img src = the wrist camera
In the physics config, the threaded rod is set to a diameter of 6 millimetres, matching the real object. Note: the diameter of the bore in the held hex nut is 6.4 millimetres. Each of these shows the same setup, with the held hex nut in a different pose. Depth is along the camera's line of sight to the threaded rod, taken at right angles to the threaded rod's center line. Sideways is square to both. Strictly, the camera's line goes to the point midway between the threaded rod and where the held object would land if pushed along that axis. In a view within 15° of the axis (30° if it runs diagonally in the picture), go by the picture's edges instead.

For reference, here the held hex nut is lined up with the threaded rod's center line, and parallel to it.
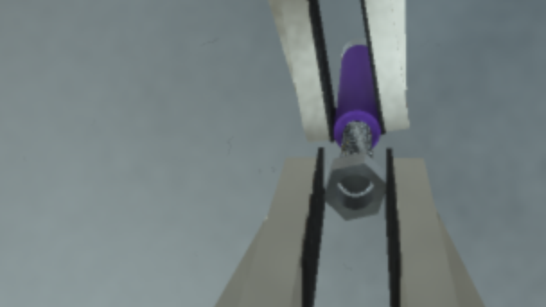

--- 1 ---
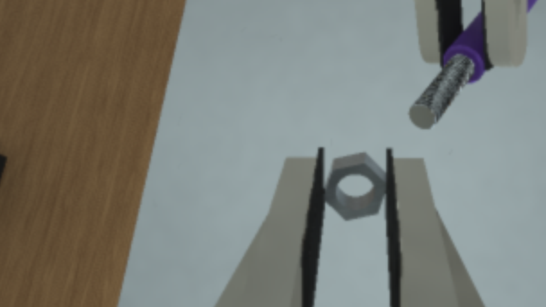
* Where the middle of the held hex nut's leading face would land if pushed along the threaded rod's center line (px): (409, 113)
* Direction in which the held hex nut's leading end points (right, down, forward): [-0.03, -0.31, 0.95]

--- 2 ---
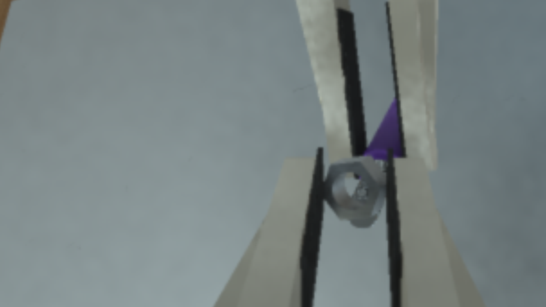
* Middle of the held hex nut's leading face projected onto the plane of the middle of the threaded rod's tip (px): (363, 180)
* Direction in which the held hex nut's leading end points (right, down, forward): [0.34, -0.13, 0.93]

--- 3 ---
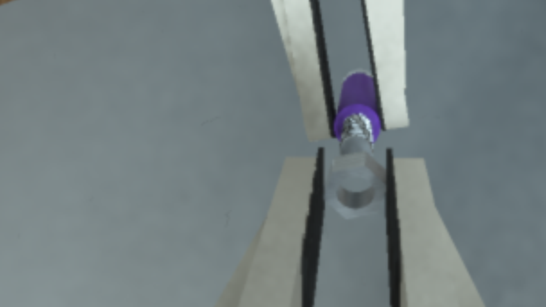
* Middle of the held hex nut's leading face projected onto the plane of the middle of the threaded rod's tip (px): (356, 174)
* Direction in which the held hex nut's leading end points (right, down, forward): [-0.02, -0.44, 0.90]

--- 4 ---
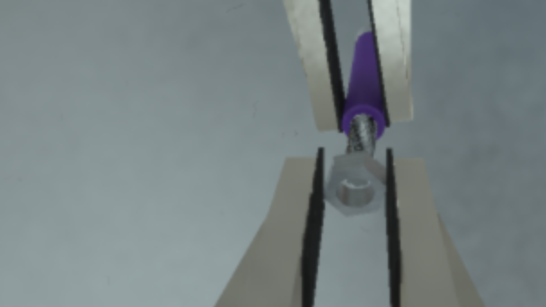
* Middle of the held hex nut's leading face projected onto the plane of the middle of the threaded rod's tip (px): (360, 145)
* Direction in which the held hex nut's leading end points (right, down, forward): [0.02, -0.53, 0.85]
